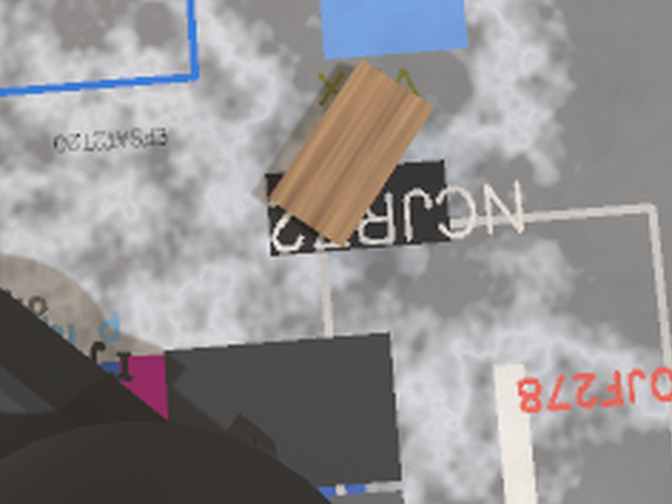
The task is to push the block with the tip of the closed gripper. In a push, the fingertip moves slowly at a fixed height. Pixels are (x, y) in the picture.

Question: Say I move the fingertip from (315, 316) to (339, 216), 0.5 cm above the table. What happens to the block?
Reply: It slides along with almost no turn.
